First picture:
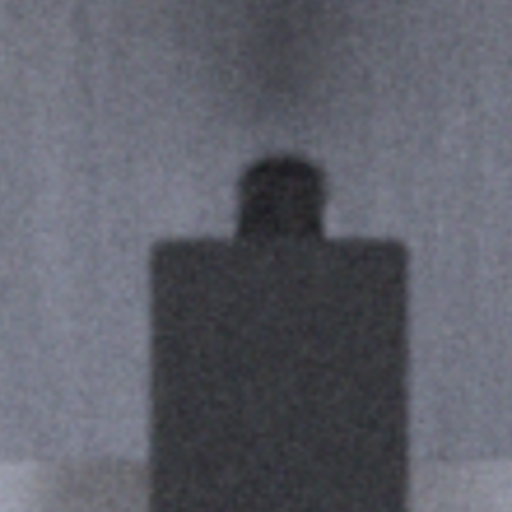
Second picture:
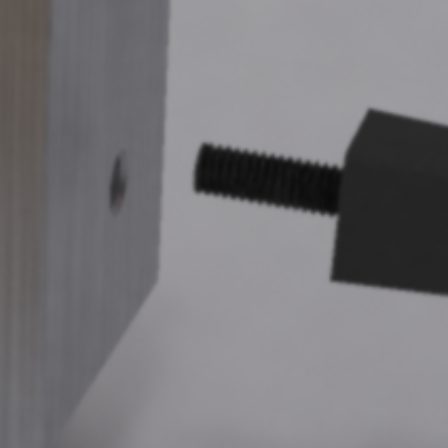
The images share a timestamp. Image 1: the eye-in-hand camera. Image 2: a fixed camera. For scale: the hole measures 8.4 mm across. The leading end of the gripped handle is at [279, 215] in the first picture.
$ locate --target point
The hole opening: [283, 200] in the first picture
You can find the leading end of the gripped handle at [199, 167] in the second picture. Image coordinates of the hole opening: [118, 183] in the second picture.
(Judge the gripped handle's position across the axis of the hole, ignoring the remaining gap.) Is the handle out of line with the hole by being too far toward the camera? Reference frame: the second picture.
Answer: Yes
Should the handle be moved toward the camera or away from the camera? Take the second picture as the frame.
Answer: away from the camera
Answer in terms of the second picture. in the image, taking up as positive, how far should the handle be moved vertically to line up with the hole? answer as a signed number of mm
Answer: -4 mm
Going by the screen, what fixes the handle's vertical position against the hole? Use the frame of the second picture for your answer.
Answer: Bring it lower
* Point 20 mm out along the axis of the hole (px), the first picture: [283, 304]
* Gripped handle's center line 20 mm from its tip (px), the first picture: [279, 336]
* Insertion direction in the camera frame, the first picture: [0.00, -0.39, 0.92]
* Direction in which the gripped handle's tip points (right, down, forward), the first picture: [0.00, -0.43, 0.90]
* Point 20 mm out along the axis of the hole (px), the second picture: [252, 201]
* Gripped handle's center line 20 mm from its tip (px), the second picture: [337, 191]
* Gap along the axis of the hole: 12 mm
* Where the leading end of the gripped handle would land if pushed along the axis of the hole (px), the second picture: [119, 156]
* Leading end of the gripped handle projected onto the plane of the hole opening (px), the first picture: [279, 157]
